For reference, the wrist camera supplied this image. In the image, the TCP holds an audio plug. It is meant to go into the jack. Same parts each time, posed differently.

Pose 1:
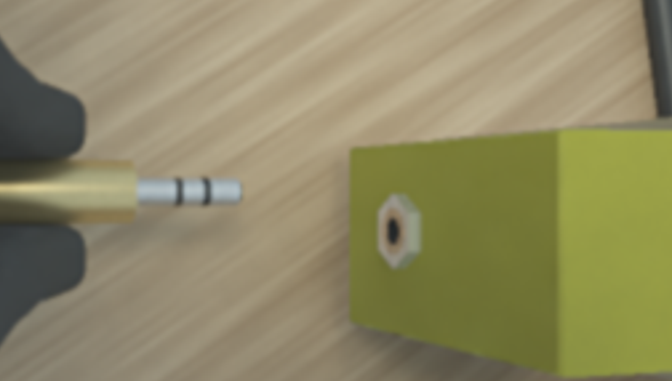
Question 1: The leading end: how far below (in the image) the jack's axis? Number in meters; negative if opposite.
-0.0051

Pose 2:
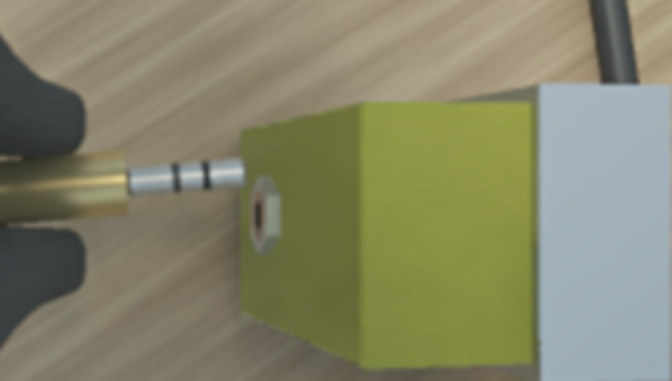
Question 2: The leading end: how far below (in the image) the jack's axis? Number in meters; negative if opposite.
-0.0052

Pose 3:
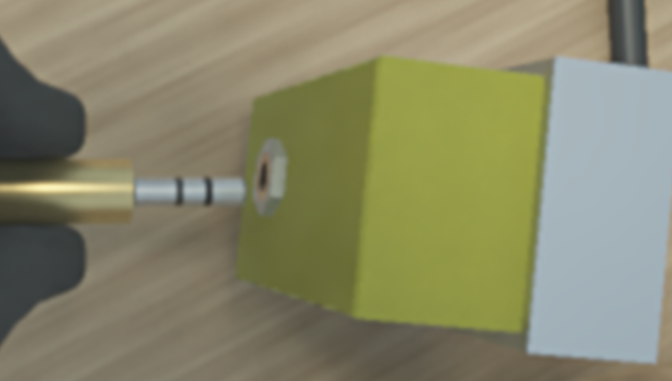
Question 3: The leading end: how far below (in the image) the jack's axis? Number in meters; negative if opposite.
+0.0021

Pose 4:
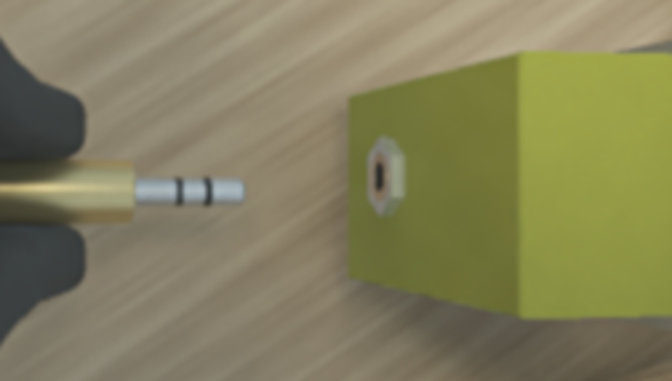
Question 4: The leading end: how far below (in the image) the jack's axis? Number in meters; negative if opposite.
+0.0019

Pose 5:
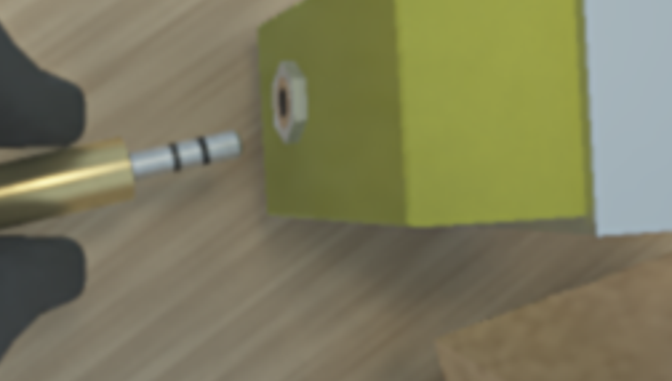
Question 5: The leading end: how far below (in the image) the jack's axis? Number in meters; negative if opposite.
+0.0045

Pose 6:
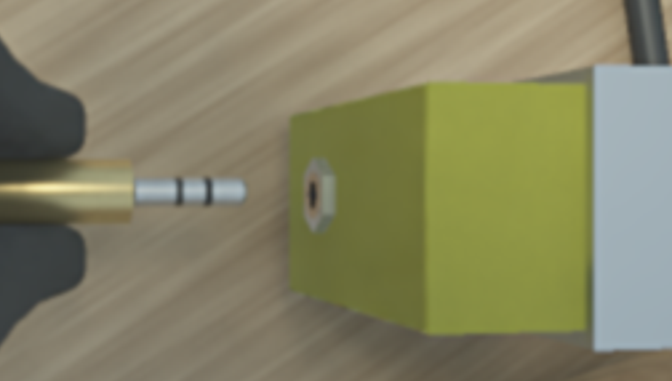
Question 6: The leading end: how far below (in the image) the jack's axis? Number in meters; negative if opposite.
-0.0004

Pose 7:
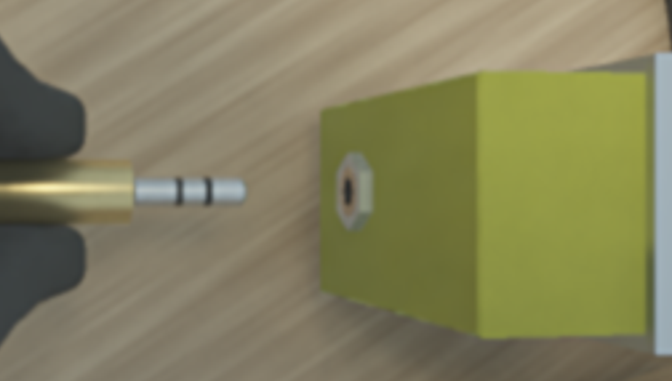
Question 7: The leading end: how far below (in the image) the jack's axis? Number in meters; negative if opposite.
0.0000

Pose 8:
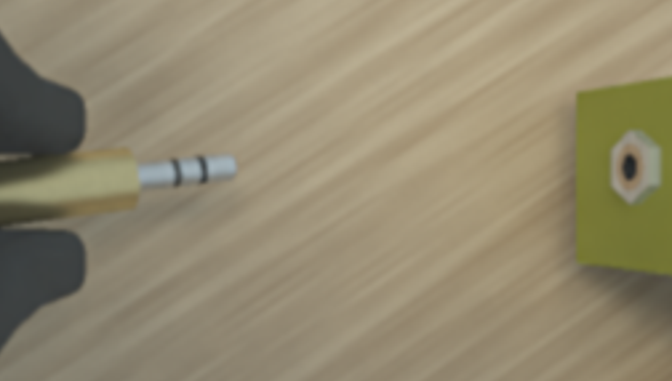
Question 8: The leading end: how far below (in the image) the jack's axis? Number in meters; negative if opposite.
+0.0001
